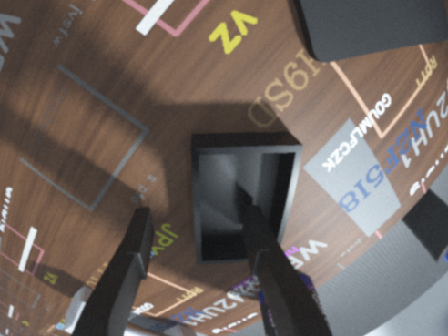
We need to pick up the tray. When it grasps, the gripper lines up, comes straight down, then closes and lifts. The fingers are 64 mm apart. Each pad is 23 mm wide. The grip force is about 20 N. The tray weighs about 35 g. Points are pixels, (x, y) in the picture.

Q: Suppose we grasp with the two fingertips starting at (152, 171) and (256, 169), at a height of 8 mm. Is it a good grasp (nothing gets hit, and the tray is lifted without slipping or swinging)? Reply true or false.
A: true
